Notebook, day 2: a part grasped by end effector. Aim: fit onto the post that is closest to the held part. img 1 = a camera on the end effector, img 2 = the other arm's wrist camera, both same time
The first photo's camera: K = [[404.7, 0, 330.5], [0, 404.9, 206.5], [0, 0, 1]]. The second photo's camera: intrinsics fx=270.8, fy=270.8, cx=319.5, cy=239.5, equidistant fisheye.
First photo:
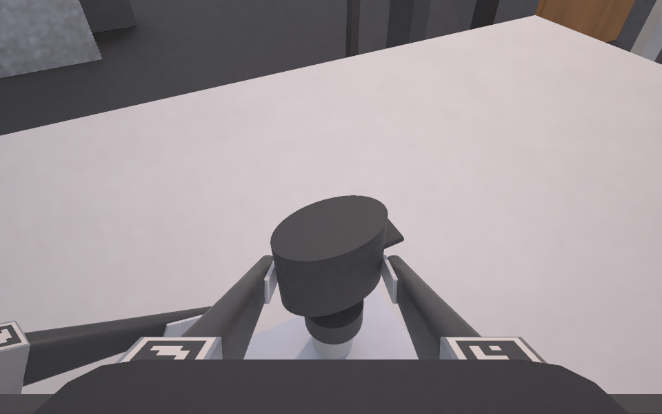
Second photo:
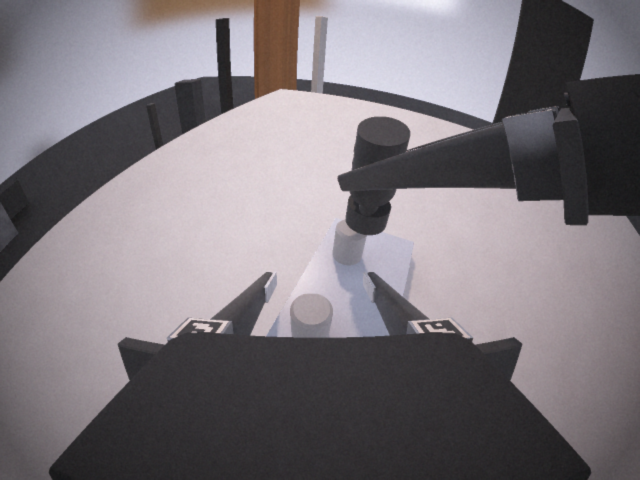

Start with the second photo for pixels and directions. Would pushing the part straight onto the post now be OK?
No. Shift the part 9.0 mm left and 5.8 mm farther from the camera. Then slide it straight on.
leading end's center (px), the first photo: [333, 317]
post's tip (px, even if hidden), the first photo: [332, 313]
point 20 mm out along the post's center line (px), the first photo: [332, 292]
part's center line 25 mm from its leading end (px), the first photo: [332, 290]
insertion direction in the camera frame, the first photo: [0.00, 0.72, 0.69]
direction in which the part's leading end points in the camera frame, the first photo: [0.02, 0.71, 0.70]
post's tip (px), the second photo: [352, 227]
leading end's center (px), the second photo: [365, 221]
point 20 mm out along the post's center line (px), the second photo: [356, 206]
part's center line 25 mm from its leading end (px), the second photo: [372, 192]
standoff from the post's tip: 13.0 mm
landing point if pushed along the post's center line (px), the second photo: [362, 234]
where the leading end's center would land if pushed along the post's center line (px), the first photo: [333, 330]
